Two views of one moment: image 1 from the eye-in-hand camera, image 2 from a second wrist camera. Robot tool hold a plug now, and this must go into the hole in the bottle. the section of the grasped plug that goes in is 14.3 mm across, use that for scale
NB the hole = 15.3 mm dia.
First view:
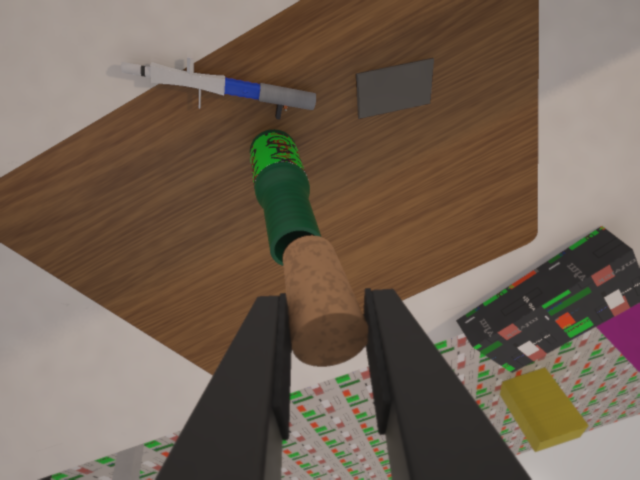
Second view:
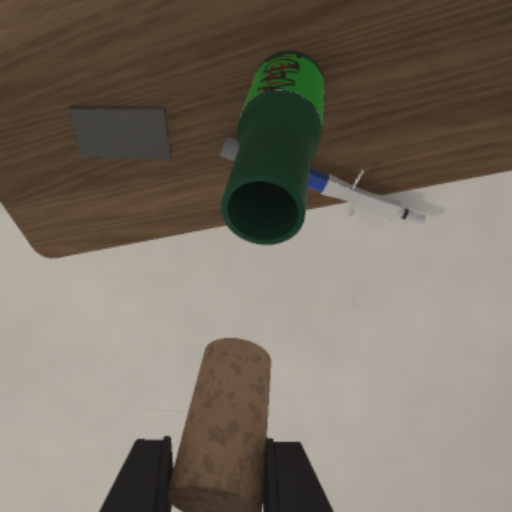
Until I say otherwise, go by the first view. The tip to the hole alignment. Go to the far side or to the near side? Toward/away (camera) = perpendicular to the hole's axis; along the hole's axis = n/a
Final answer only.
far side

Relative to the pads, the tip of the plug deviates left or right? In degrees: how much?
9° left

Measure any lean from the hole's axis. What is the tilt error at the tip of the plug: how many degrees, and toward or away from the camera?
6° away from the camera

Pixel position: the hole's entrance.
[297, 248]

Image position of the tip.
[309, 257]

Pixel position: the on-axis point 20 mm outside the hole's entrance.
[307, 293]

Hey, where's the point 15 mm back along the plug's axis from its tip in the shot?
[320, 298]

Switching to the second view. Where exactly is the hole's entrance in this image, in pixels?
[262, 211]

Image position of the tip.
[237, 357]

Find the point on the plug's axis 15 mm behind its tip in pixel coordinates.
[225, 433]

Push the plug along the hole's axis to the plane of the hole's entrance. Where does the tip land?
[254, 274]

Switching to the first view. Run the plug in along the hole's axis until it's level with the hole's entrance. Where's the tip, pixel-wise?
[294, 203]

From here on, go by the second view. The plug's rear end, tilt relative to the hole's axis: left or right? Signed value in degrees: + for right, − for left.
2

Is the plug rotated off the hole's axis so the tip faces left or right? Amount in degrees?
2° left

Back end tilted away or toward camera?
away

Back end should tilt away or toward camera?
toward
